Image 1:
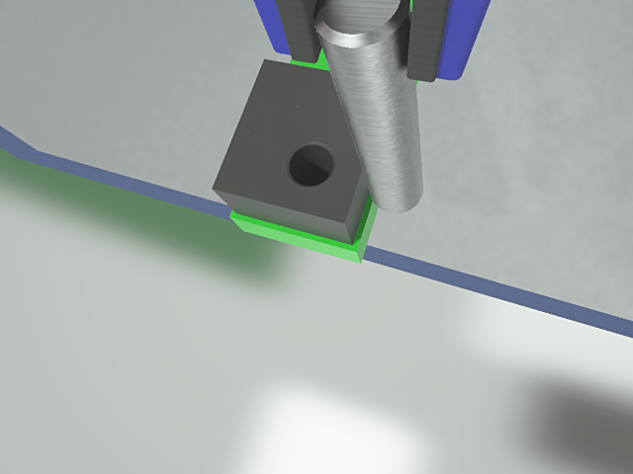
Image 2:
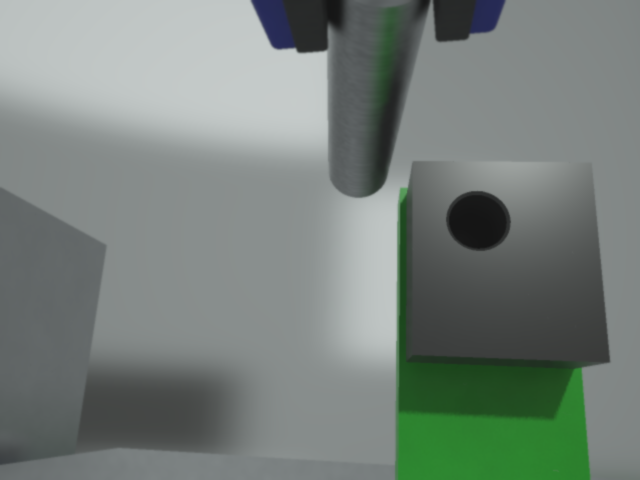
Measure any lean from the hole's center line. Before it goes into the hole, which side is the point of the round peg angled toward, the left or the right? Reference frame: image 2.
It's angled toward the left.
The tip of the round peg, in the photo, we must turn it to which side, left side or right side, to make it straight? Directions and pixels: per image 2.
right
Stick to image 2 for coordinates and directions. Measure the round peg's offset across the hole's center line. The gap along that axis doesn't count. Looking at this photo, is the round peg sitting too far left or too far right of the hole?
It's sitting too far left.
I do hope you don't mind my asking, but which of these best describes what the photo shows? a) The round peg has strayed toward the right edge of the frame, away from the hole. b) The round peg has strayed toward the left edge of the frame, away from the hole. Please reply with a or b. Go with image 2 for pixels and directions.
b
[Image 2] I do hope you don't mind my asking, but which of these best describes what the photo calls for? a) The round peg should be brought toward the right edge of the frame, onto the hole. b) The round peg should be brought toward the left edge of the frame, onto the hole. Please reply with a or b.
a
